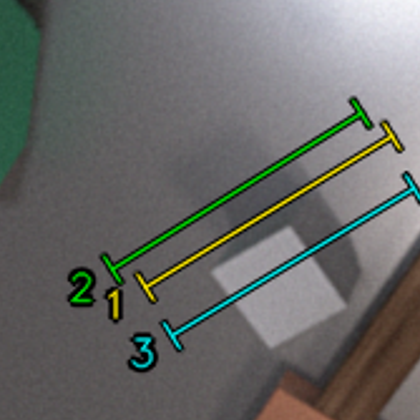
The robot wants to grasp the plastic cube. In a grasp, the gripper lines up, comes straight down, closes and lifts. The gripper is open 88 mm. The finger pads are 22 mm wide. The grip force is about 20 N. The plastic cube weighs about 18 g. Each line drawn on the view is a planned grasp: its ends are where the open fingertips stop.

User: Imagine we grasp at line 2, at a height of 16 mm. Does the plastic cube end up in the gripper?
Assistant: No
